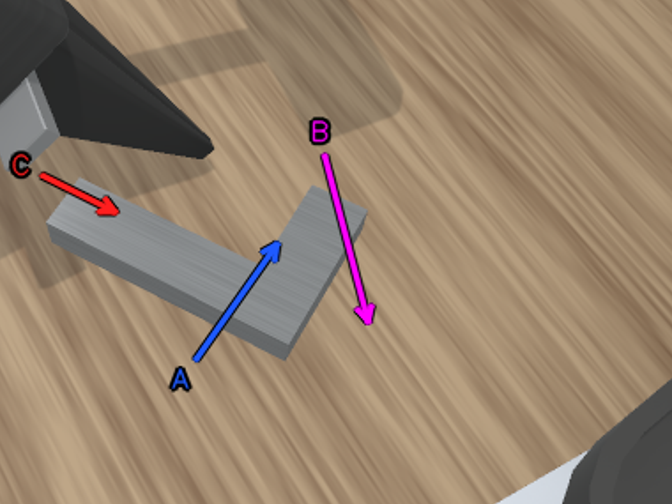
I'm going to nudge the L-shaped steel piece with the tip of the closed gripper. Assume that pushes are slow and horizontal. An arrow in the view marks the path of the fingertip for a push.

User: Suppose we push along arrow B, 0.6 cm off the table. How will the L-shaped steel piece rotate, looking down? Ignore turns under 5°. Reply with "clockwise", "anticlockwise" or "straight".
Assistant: clockwise
